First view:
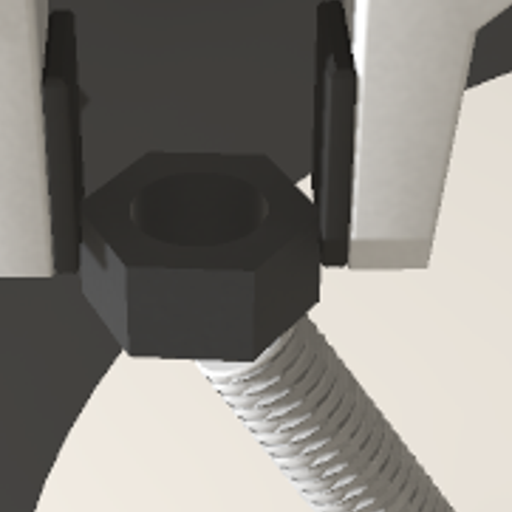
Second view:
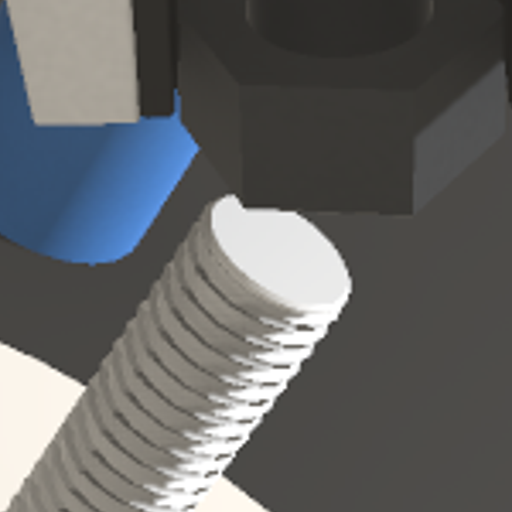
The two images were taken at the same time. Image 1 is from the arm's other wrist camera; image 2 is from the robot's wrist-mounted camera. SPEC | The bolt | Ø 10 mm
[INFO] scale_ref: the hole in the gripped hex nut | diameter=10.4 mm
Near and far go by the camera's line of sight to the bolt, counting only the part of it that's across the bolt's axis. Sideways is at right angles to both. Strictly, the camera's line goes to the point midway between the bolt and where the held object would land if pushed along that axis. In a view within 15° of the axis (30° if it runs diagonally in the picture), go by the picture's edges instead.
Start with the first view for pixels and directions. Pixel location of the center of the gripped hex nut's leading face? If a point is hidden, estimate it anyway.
(199, 299)

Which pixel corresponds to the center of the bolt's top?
(243, 329)

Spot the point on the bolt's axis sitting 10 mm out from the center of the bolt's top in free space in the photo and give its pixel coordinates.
(178, 246)

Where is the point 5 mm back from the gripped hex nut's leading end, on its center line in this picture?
(198, 246)

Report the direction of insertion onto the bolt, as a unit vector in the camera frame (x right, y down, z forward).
[0.58, 0.66, 0.48]

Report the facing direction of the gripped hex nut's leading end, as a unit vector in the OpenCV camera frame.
[0.07, 0.81, 0.58]

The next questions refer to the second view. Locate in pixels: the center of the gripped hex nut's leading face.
(340, 131)

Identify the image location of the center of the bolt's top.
(280, 249)

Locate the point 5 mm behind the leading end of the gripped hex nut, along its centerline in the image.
(339, 59)

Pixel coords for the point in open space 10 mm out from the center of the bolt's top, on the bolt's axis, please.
(369, 121)

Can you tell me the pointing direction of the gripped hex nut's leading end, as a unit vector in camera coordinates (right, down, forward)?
[0.07, 0.81, 0.58]

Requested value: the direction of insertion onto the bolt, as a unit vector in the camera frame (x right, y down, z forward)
[-0.45, 0.72, 0.52]

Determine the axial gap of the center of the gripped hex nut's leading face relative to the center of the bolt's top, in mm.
6.8 mm

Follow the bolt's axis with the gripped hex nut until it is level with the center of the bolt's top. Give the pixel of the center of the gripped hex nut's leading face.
(281, 216)

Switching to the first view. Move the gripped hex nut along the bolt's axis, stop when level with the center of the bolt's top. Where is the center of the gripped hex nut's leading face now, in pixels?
(244, 356)

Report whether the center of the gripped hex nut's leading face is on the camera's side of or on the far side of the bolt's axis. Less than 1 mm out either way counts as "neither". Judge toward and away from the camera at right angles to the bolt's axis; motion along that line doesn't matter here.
camera's side

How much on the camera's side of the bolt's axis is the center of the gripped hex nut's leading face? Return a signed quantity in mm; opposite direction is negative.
3.1

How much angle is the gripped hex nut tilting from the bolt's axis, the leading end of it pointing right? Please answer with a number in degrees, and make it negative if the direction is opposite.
-30

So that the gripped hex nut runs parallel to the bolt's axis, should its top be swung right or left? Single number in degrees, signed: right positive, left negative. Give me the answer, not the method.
-30
